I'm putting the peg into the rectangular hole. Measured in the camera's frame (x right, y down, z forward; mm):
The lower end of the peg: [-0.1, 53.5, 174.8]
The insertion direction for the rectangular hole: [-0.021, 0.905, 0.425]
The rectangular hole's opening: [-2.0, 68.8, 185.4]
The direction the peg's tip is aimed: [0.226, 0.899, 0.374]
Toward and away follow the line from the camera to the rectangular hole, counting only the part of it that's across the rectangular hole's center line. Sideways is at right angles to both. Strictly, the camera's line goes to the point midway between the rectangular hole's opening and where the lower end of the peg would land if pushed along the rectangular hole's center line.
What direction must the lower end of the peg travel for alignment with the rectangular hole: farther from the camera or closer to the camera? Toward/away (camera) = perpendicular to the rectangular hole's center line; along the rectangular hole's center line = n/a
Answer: farther
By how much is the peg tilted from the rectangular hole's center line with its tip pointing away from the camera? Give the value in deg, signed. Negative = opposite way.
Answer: -2
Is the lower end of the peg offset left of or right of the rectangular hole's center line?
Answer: right
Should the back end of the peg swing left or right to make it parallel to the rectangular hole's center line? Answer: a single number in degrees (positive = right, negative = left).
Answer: 14
